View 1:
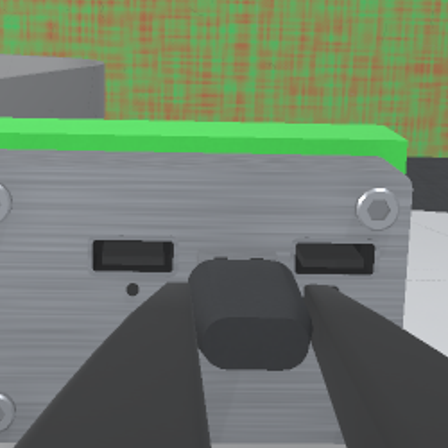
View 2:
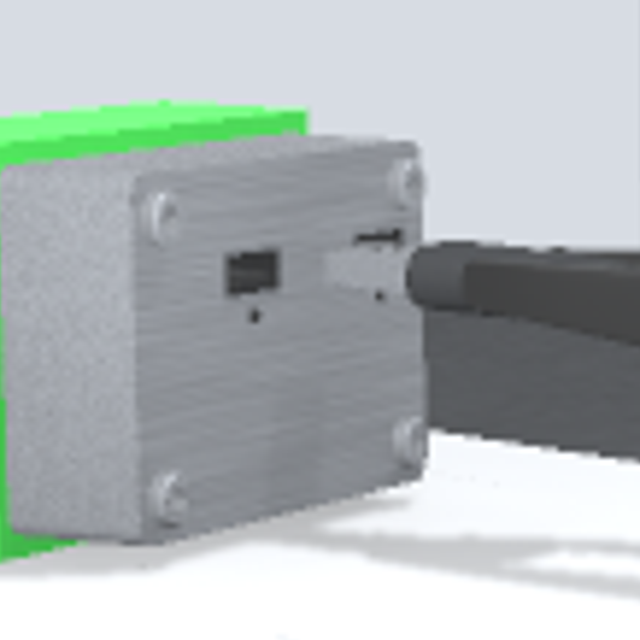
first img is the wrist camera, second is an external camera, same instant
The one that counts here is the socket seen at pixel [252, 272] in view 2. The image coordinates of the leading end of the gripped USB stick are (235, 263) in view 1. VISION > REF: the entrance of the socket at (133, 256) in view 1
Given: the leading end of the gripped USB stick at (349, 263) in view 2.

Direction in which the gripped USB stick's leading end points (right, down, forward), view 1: [-0.04, -0.31, 0.95]
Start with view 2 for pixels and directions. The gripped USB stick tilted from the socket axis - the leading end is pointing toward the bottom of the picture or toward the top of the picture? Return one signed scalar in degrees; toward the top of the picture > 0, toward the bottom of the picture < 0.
+2
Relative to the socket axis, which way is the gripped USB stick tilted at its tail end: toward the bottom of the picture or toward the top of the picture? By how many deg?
Down, 2°
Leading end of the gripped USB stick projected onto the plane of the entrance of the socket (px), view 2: (316, 261)
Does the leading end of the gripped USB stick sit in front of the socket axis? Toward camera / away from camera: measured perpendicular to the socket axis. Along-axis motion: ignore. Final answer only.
No
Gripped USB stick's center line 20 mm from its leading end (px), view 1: (245, 302)
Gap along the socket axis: 5 mm
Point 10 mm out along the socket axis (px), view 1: (132, 271)
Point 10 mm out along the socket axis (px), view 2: (324, 277)
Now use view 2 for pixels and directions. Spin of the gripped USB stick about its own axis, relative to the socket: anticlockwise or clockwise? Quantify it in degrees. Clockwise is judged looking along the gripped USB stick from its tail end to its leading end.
0°
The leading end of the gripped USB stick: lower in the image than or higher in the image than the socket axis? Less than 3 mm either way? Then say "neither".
neither
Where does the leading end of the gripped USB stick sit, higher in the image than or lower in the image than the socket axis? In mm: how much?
Higher, 2 mm
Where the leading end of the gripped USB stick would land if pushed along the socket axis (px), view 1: (233, 256)
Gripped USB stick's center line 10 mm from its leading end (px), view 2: (420, 271)
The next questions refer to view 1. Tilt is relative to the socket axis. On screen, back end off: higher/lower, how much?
Lower, 2°
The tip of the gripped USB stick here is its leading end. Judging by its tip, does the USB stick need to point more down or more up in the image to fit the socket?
down
